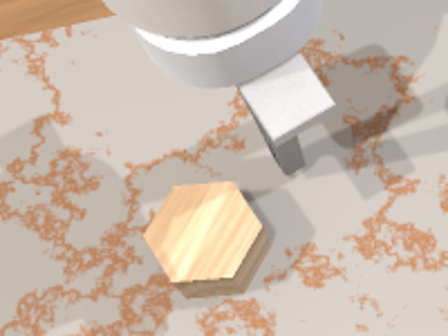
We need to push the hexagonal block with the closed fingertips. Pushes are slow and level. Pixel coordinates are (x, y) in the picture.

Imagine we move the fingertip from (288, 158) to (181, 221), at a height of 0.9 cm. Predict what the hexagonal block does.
It slides, and turns counterclockwise by about 35° (seen from above).
